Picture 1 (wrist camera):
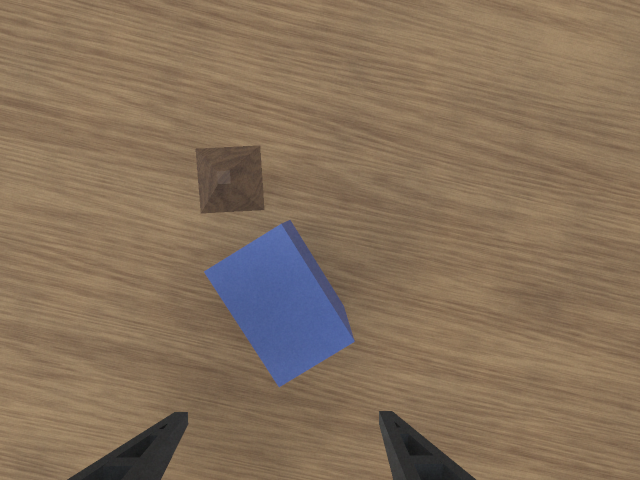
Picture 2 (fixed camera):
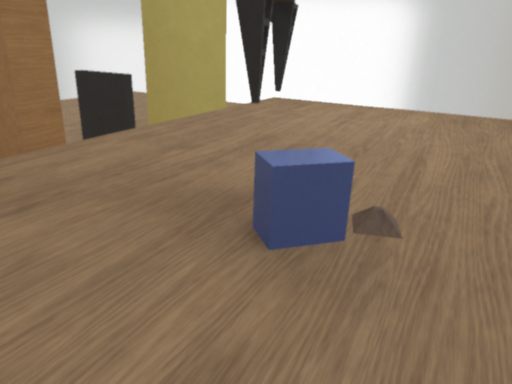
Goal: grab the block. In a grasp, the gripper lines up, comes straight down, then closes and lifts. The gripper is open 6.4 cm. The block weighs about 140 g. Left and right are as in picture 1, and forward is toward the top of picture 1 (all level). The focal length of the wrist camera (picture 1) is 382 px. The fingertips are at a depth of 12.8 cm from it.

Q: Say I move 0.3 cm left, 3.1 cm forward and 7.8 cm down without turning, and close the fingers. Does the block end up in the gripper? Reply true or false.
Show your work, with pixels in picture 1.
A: Open fingertips: (228, 282) and (348, 282)
Their height above the table: 2.6 cm
Way in: clear.
The fingers overlap it by 3.7 cm from their tips.
Width at the pads: 5.1 cm
Once gripped, the pads press on it about 20° from head-on.
Weight: about 140 g
Center of mass: (285, 291), 0.4 cm horizontally from the middle of where it's gripped
The pads can hold that.
Answer: true

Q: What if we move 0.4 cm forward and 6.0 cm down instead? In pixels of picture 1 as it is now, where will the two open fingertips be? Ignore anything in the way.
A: (228, 343) and (358, 343)

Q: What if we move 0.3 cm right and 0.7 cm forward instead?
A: (196, 398) and (388, 397)
